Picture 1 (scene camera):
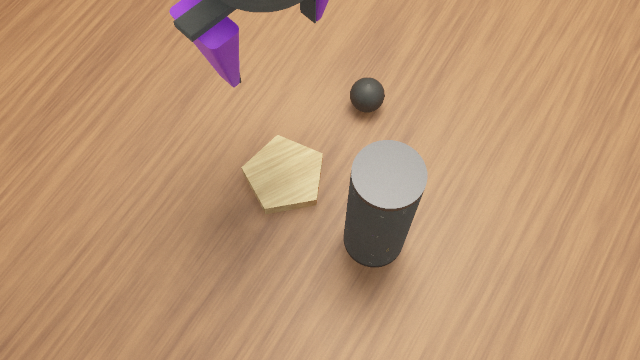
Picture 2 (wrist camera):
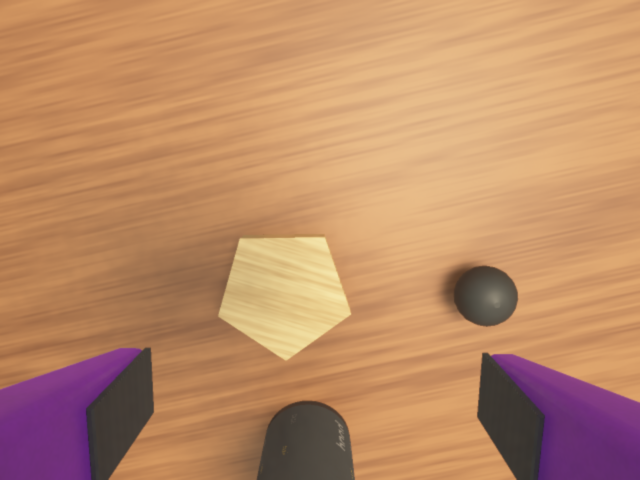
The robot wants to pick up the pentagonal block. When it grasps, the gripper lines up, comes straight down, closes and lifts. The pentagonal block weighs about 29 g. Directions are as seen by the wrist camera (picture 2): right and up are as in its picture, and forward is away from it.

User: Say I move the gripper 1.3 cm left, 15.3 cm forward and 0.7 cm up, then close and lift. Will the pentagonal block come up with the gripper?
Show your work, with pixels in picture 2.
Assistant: Open fingertips: (233, 280) and (359, 282)
Their height above the table: 0.6 cm
Way in: a finger hits the pentagonal block at (230, 296).
Answer: No
